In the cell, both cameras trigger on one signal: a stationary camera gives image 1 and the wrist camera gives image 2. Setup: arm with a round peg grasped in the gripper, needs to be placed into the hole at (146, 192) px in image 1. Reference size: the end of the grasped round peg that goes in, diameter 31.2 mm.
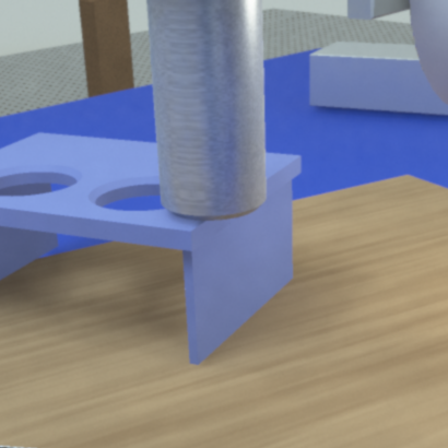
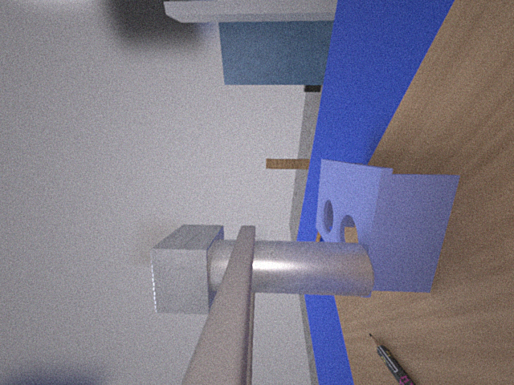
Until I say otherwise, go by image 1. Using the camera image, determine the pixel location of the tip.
[213, 205]
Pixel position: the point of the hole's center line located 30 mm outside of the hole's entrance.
[138, 94]
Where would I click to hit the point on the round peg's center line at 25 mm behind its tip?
[209, 120]
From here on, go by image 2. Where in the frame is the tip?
[361, 268]
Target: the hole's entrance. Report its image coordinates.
[345, 235]
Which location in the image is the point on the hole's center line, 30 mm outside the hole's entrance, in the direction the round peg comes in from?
[306, 234]
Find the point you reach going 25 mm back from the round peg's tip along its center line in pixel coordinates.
[321, 267]
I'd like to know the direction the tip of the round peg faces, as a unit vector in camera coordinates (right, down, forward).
[1.00, 0.02, -0.03]
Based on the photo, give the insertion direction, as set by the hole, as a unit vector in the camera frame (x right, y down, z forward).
[1.00, 0.02, -0.03]
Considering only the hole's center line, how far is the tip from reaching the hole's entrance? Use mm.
1.2 mm
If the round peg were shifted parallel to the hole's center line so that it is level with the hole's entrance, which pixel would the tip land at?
[363, 268]
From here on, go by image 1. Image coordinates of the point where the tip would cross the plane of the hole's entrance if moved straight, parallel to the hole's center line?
[213, 209]
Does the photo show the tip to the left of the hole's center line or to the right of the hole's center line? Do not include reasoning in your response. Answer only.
right
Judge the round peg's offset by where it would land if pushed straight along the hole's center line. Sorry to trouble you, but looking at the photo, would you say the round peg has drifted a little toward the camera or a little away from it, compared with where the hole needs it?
toward
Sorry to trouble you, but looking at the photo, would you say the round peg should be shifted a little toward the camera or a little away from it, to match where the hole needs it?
away
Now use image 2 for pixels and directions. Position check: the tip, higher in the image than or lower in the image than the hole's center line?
lower
